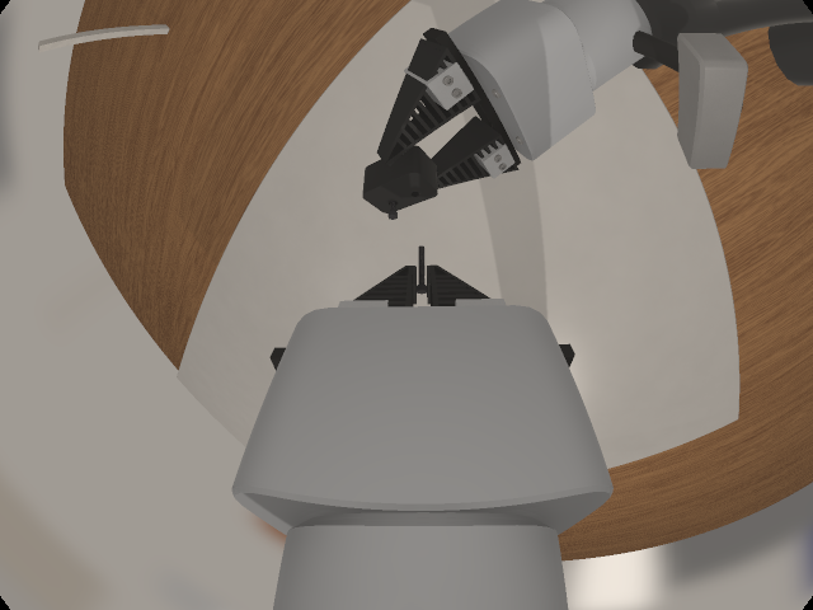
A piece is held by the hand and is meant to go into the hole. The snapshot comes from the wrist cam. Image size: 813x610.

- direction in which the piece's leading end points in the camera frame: [0.02, -0.94, 0.33]
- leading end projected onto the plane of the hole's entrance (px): (420, 200)
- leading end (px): (421, 247)
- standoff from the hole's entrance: 27.6 mm
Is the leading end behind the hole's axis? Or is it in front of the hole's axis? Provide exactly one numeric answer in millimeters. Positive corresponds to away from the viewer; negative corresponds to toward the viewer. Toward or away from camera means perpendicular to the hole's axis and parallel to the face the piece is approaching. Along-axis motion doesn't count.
5.4
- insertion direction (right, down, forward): [0.00, -0.96, 0.28]
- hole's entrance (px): (415, 194)
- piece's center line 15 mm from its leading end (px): (421, 274)
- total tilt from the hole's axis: 3.5 degrees
